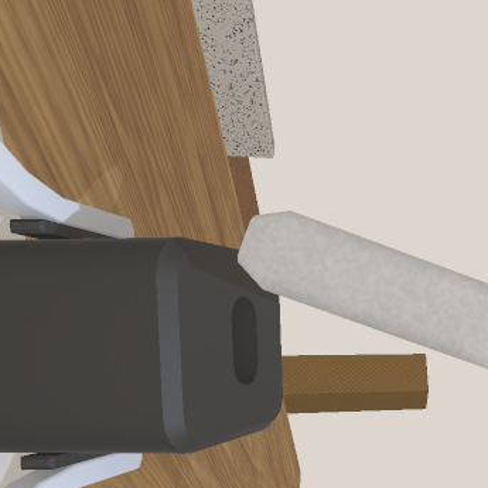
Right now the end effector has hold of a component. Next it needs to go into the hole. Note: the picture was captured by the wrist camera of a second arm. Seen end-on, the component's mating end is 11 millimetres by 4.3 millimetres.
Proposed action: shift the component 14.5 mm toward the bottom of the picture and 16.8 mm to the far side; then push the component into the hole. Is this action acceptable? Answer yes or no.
No. Tilt the component's rear end 20.7° toward the top of the picture and 7.7° to the near side, pivoting on its leading end. Roll it 4.8° counterclockwise, as seen from its rear end. Then make that move, and slide it straight in.
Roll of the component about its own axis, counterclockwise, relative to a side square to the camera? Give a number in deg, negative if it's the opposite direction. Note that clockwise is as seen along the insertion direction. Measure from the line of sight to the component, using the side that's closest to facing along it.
-3.4
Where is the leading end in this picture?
(247, 239)
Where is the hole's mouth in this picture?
(245, 341)
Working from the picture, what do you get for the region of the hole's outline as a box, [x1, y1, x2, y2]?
[231, 296, 258, 385]
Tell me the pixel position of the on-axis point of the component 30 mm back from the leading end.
(465, 318)
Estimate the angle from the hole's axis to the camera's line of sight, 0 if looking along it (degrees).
61.7°
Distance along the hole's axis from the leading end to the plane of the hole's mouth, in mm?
10.3 mm
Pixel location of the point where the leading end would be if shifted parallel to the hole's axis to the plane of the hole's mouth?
(172, 240)
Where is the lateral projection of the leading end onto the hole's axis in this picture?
(307, 340)
